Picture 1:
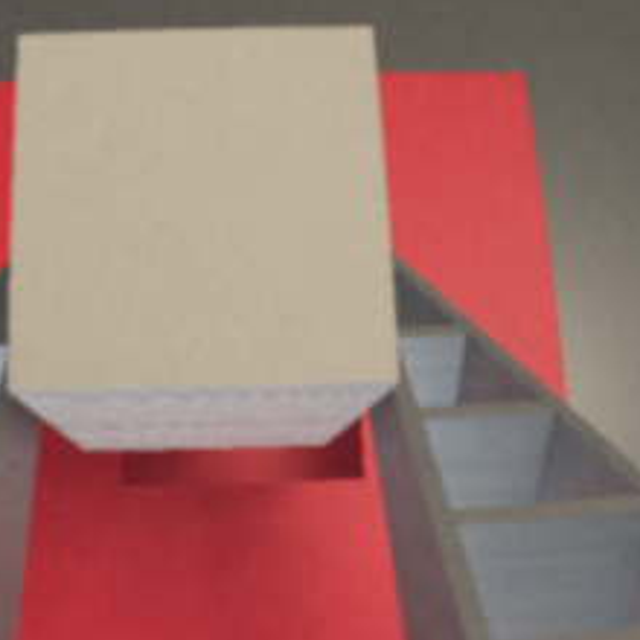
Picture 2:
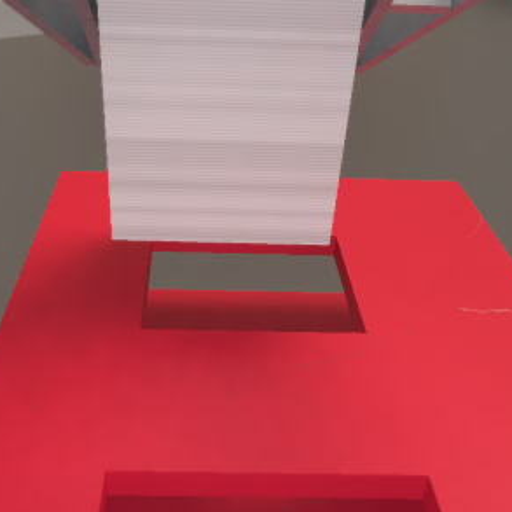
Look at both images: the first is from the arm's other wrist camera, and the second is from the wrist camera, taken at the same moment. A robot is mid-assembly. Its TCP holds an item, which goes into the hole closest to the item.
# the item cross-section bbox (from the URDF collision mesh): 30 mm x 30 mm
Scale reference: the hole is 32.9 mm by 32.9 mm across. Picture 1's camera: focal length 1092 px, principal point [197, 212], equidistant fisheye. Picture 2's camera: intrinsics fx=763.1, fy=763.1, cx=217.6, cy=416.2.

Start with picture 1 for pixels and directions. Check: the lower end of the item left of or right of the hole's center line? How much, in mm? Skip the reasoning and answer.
Left, 5.2 mm

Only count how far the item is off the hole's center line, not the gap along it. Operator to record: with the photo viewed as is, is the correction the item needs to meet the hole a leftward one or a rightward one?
Rightward

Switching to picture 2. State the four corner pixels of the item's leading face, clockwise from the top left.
[128, 151], [307, 157], [329, 245], [112, 240]

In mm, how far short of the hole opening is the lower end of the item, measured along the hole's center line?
13.0 mm

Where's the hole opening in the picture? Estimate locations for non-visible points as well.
[248, 277]

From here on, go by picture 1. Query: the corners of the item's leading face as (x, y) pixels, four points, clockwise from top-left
[85, 220], [313, 215], [324, 444], [85, 449]

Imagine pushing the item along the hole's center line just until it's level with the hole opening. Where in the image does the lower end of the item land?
[202, 354]

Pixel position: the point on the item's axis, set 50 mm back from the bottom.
[199, 215]

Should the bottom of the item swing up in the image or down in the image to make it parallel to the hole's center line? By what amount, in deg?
Down, 4 degrees

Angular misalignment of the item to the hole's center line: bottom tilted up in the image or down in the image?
Up

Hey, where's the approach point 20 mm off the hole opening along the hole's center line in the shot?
[244, 328]

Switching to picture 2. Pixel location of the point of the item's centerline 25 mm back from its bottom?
[226, 15]

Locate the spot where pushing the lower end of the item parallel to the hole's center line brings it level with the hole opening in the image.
[216, 271]

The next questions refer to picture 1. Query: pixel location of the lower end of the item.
[202, 330]

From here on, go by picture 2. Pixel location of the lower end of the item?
[219, 194]

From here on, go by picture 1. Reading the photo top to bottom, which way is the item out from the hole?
Toward the top

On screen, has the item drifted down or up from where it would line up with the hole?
Up

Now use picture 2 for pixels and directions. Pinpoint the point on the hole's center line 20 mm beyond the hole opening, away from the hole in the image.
[256, 153]

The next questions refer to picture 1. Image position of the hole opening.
[240, 365]

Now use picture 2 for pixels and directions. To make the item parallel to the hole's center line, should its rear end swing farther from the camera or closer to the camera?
Farther
